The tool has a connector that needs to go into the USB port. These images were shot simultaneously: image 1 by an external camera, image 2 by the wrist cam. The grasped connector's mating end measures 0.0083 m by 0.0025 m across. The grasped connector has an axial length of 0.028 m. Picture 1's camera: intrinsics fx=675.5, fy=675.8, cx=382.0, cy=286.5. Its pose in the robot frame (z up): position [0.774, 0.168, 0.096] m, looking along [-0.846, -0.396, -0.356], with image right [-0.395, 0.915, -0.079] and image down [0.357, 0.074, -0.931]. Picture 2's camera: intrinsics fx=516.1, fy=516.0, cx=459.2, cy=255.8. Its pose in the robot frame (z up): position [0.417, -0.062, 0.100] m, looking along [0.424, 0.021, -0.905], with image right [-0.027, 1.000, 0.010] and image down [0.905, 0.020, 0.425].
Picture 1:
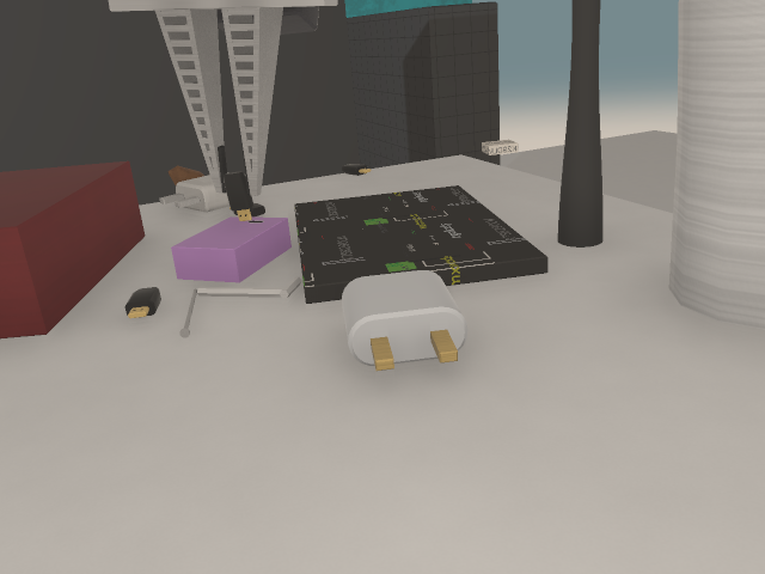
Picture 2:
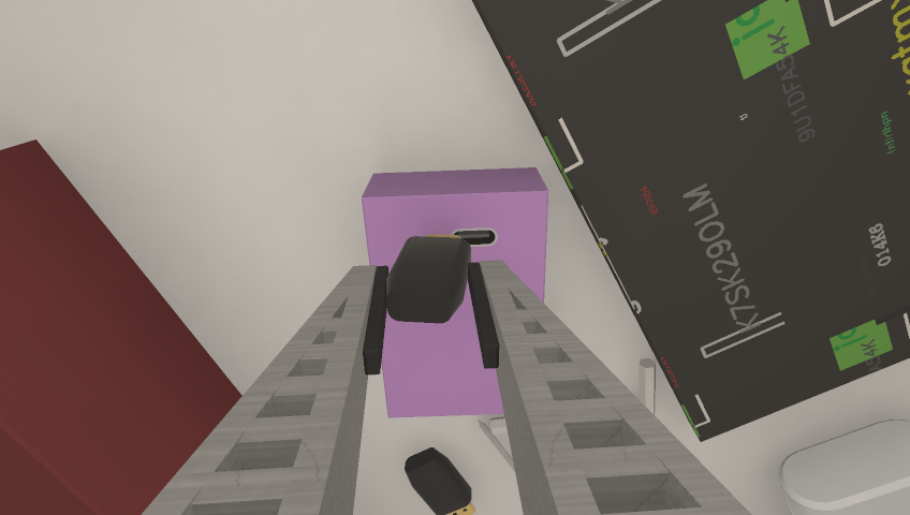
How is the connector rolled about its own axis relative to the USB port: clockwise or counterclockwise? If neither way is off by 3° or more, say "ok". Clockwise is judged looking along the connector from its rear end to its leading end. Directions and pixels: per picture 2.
ok
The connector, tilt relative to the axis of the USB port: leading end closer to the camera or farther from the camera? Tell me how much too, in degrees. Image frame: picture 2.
0°
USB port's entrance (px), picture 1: (255, 221)
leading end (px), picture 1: (245, 220)
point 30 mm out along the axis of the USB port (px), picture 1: (248, 170)
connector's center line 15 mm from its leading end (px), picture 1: (239, 195)
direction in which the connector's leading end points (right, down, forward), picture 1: [0.19, 0.93, 0.31]
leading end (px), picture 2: (442, 239)
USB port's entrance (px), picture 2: (473, 237)
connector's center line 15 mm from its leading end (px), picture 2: (431, 271)
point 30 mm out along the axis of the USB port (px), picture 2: (480, 310)
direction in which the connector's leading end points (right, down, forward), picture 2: [0.11, -0.42, 0.90]
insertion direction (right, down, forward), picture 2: [-0.01, -0.42, 0.91]
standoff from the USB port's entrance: 1 mm
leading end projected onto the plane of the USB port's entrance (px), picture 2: (442, 238)
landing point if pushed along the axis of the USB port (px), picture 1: (246, 221)
